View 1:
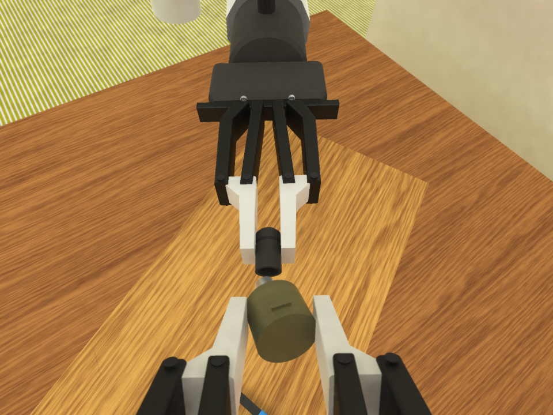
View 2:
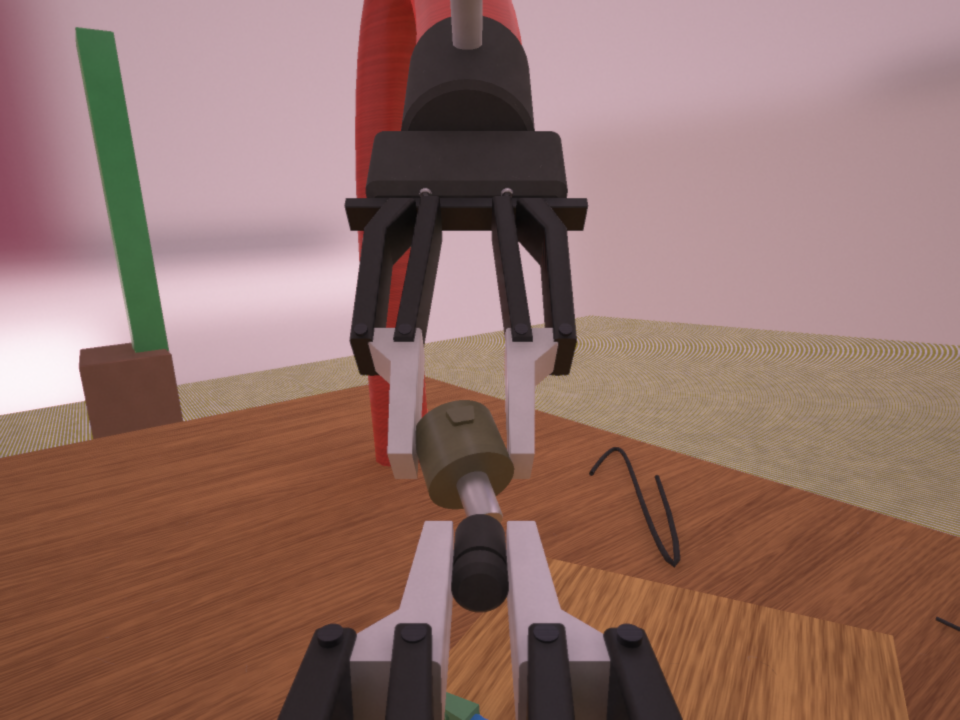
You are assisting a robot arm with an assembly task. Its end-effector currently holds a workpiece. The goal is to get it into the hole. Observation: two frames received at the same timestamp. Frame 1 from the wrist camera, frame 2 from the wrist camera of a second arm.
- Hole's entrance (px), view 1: [268, 271]
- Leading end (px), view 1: [264, 283]
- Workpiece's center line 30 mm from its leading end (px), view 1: [283, 327]
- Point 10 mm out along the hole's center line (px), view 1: [268, 290]
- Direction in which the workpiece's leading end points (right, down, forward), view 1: [-0.30, -0.43, 0.85]
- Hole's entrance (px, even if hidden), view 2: [479, 536]
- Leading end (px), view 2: [486, 522]
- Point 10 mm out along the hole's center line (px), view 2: [479, 518]
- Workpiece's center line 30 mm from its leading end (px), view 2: [458, 443]
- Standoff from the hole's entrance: 6.6 mm
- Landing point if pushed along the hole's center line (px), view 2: [487, 535]
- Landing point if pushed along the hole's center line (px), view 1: [264, 271]

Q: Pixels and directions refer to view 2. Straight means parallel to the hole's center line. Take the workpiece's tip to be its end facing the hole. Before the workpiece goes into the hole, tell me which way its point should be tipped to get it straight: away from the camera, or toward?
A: Toward
